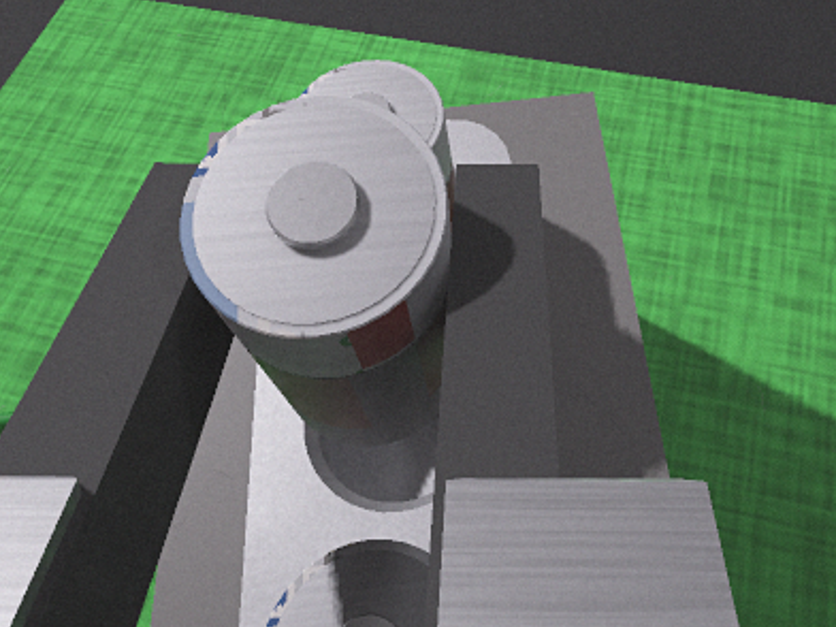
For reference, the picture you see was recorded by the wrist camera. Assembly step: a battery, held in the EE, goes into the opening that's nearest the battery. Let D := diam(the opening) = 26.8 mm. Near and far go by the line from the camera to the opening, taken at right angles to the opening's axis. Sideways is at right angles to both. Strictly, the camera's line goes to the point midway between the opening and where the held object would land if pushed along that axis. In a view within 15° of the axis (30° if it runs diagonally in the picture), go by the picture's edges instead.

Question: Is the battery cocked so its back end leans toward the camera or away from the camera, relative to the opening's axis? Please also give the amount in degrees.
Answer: Toward, 8 deg
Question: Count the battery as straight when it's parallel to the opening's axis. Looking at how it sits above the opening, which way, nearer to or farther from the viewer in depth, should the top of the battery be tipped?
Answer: Away from the viewer
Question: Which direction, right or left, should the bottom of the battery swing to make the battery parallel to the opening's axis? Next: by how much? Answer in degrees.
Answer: 0 deg
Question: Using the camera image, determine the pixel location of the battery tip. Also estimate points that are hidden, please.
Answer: [372, 353]
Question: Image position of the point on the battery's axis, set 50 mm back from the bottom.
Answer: [314, 207]
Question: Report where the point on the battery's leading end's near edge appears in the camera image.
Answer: [405, 438]
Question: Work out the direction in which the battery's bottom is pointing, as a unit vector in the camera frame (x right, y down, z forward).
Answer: [0.00, 0.49, 0.87]
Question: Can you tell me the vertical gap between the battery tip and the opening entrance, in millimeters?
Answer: 24.7 mm
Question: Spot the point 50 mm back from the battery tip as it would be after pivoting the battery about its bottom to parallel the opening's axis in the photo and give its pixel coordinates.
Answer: [291, 151]
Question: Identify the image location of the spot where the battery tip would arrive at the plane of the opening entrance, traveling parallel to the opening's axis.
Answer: [396, 414]
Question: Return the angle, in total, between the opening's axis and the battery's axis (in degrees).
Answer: 8 deg
